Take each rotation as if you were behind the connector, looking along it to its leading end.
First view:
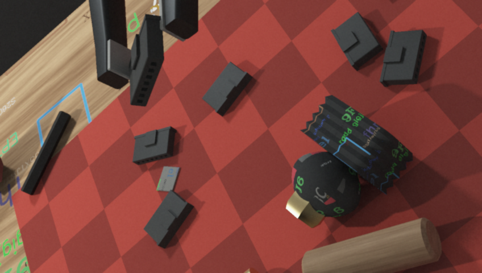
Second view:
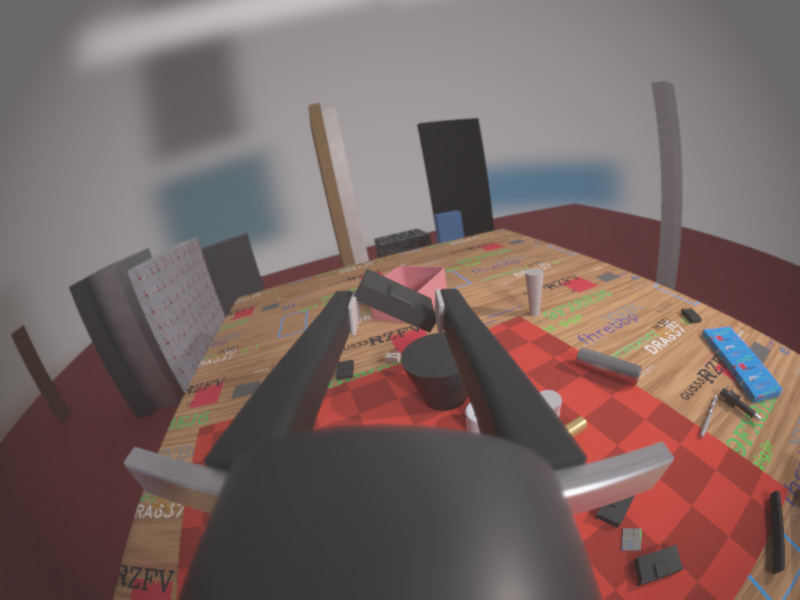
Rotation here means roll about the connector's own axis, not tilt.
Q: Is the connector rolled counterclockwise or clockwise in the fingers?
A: Clockwise
